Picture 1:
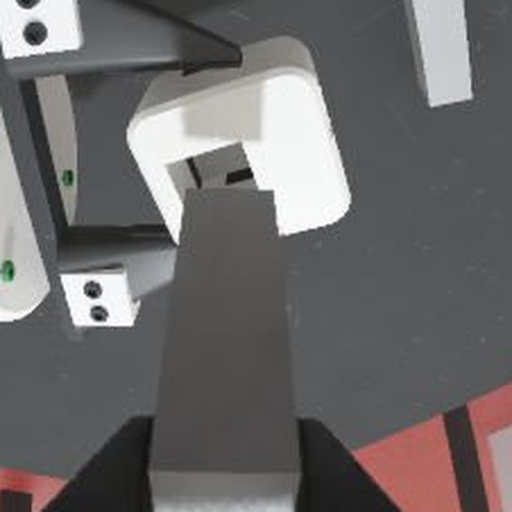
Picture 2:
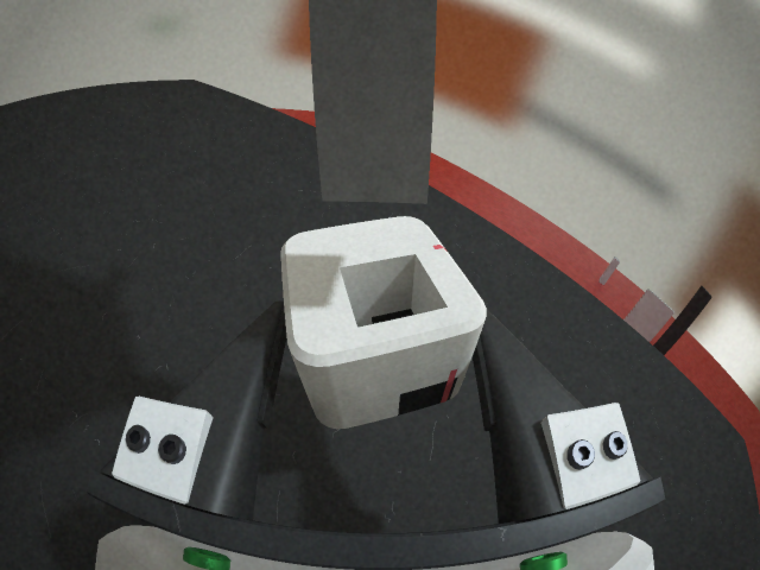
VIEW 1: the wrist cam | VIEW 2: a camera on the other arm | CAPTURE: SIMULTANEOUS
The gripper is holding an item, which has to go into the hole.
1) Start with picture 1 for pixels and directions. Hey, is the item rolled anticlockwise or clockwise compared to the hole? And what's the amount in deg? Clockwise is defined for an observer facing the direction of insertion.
clockwise, 20°

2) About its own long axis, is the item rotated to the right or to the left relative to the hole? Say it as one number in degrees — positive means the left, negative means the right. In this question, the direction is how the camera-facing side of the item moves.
-20

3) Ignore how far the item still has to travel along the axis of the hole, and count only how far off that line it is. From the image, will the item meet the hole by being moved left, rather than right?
Yes

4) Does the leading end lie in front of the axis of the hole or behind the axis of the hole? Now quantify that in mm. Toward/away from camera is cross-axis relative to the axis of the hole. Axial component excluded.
in front, 2.7 mm
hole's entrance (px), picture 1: (216, 187)
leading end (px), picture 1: (229, 225)
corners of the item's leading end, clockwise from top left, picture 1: (185, 187), (274, 189), (269, 261), (187, 259)
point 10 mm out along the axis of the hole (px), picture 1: (212, 210)
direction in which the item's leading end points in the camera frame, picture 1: [0.01, -0.72, 0.69]
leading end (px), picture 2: (378, 182)
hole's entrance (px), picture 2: (390, 286)
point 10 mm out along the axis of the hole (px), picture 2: (391, 242)
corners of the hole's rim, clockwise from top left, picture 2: (339, 267), (415, 254), (447, 307), (357, 327)
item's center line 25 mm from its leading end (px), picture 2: (377, 27)
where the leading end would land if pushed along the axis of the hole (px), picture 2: (379, 273)
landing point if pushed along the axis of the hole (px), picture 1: (233, 177)
